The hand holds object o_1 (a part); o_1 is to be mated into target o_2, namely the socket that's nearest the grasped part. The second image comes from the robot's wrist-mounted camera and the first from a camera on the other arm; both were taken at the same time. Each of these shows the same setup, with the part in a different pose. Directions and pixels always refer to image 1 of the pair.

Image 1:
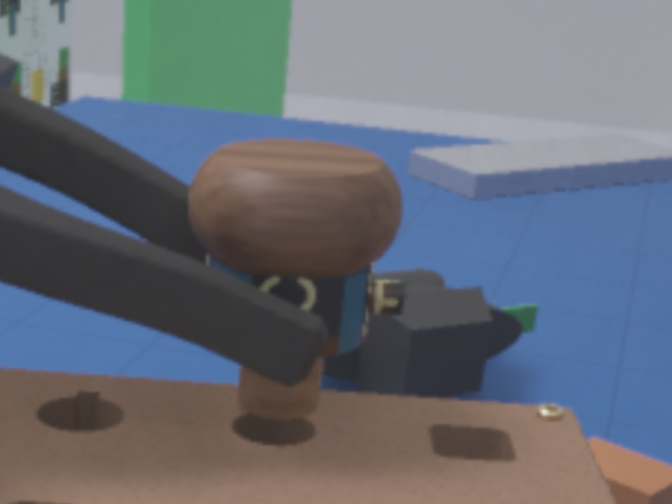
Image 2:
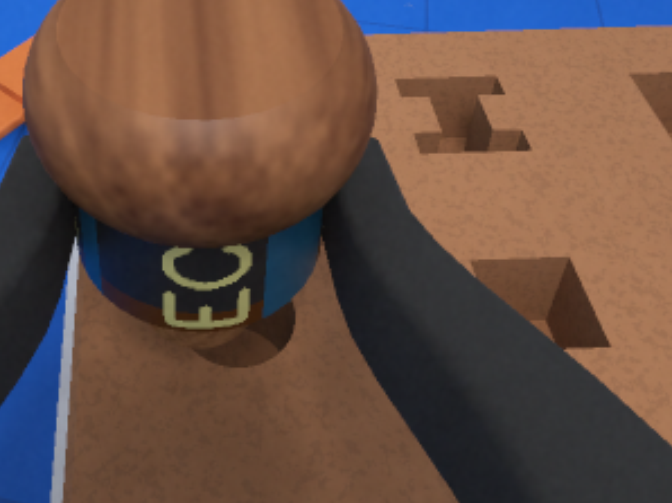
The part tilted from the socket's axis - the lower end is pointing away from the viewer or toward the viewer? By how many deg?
0°
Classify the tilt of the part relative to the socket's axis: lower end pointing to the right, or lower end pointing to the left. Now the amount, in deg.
0°
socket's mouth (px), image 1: (273, 428)

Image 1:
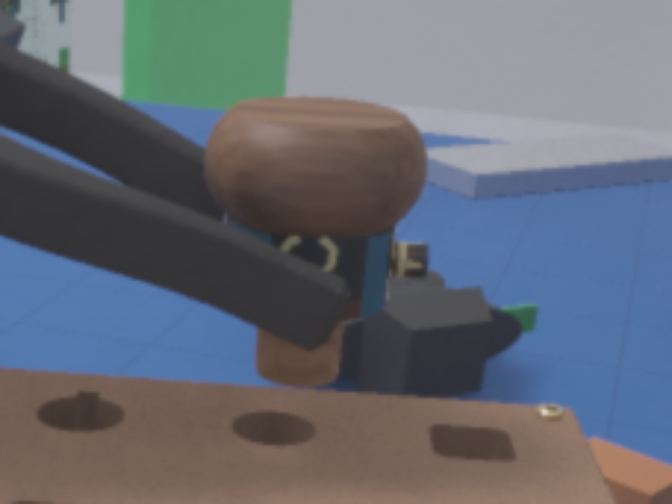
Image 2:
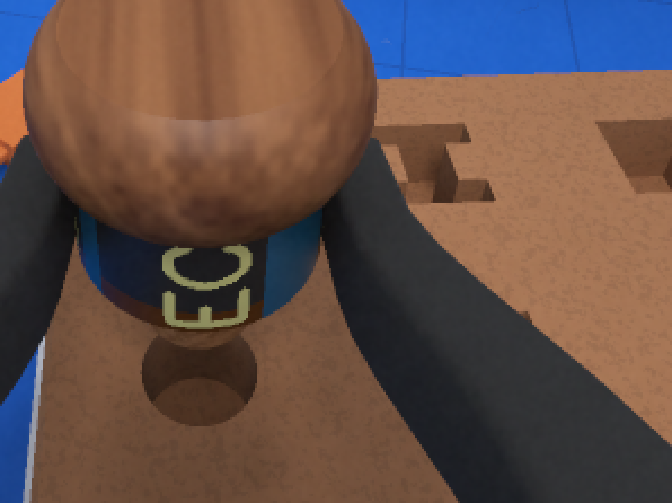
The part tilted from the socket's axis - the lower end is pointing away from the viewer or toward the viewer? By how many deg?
0°
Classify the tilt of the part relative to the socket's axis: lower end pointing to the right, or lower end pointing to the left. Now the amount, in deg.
0°
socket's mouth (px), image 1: (273, 428)

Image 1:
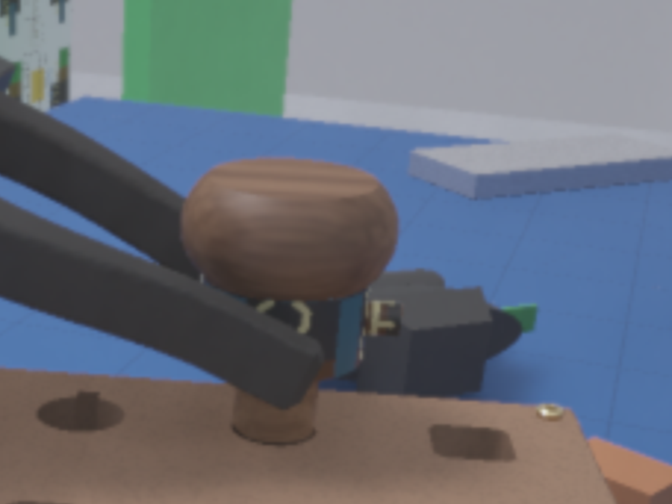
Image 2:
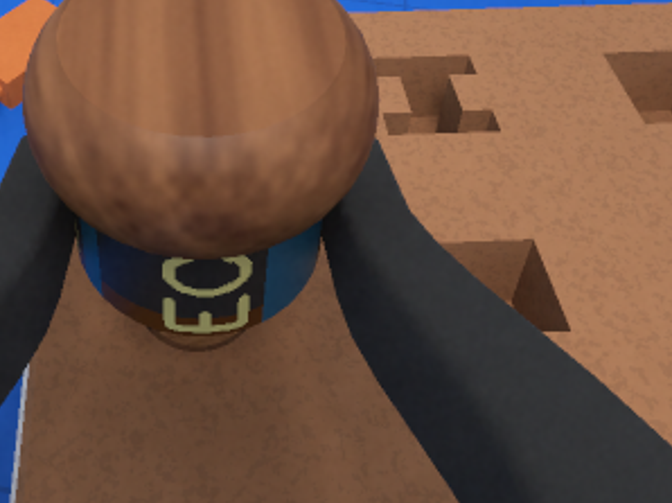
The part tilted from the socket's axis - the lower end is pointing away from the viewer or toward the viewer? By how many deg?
0°
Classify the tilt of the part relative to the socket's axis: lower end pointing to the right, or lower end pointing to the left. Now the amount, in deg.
0°
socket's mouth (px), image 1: (273, 428)
